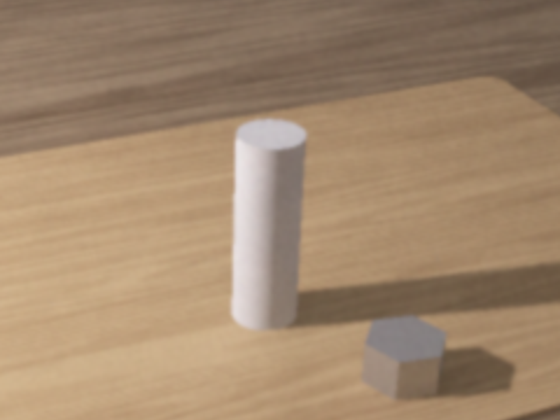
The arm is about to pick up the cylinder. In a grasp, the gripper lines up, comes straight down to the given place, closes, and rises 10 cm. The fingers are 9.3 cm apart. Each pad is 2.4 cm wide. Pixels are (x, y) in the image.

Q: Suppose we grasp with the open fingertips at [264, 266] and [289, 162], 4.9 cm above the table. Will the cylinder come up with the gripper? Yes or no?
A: Yes
